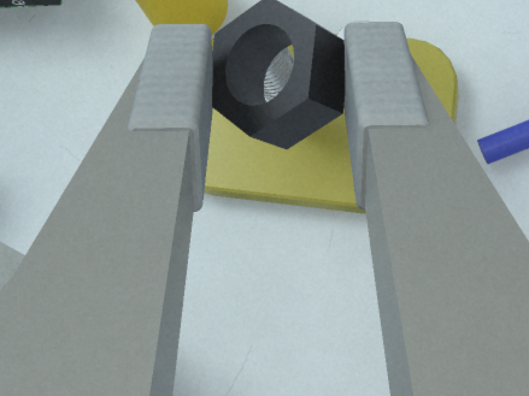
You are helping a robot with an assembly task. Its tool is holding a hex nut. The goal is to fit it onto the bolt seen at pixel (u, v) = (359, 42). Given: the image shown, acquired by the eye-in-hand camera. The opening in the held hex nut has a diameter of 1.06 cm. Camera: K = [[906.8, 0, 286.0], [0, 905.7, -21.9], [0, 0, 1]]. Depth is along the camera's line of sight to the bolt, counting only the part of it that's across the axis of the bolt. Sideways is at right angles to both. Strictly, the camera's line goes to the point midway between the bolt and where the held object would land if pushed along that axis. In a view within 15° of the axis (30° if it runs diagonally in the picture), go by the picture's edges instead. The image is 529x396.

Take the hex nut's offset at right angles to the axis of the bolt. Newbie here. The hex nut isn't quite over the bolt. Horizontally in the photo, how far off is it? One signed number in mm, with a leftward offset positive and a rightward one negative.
+11.4 mm

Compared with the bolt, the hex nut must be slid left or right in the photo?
Right

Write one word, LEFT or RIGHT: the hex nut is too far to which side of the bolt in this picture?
LEFT

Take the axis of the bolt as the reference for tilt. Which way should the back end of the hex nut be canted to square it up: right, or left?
It should be canted right.

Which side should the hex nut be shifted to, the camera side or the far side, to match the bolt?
The far side, 23.3 mm.
